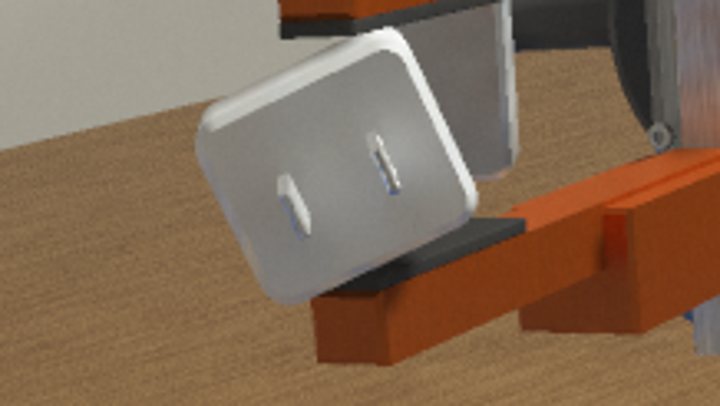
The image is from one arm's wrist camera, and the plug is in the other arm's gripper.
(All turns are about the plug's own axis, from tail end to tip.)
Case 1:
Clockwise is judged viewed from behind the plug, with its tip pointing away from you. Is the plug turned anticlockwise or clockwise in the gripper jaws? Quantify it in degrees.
20° clockwise
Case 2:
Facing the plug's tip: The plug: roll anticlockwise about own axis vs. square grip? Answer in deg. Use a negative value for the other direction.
20
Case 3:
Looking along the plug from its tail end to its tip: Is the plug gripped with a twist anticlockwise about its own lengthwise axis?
no
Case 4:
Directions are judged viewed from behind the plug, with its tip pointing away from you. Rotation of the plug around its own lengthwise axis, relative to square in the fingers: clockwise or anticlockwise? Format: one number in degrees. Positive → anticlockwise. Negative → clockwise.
-20
